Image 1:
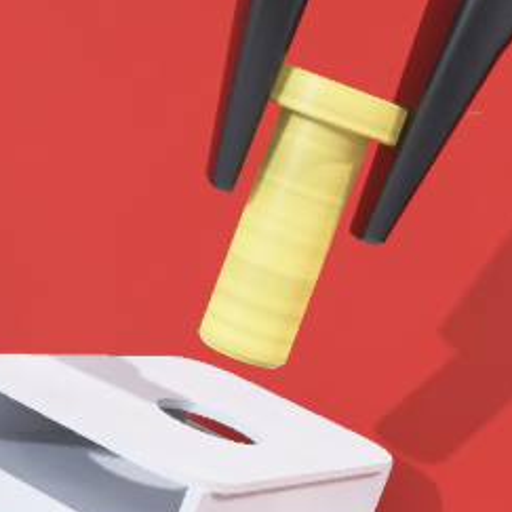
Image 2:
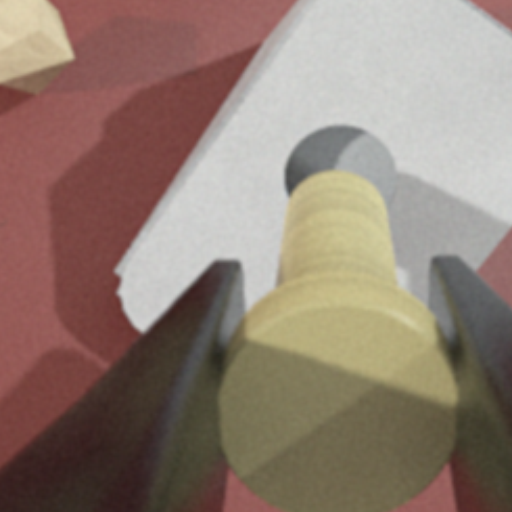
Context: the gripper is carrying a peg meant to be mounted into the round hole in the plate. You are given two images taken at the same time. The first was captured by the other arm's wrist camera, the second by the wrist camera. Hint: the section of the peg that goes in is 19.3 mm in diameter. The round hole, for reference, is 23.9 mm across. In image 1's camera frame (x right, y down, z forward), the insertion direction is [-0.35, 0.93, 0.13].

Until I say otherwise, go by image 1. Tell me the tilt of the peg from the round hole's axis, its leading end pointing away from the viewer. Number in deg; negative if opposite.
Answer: 0

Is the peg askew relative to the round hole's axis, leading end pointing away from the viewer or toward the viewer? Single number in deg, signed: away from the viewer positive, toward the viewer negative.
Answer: 0

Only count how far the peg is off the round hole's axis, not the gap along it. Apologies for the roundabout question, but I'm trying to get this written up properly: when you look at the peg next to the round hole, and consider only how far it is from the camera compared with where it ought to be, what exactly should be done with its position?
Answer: Move it closer to the camera

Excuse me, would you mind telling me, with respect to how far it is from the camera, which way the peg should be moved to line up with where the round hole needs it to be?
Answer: Nearer the camera

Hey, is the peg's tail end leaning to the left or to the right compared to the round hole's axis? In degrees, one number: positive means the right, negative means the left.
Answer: 0
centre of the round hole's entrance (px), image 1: (209, 421)
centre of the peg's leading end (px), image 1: (239, 352)
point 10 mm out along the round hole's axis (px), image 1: (226, 377)
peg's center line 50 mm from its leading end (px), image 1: (324, 128)
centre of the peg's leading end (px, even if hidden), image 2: (335, 216)
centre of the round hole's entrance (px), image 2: (340, 180)
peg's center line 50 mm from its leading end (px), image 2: (337, 370)
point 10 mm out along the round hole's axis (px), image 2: (341, 198)
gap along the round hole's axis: 15.5 mm
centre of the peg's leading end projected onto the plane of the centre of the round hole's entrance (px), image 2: (335, 186)
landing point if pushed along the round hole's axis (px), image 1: (214, 421)

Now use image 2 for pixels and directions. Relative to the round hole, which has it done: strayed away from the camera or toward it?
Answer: away

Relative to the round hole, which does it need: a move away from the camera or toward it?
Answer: toward
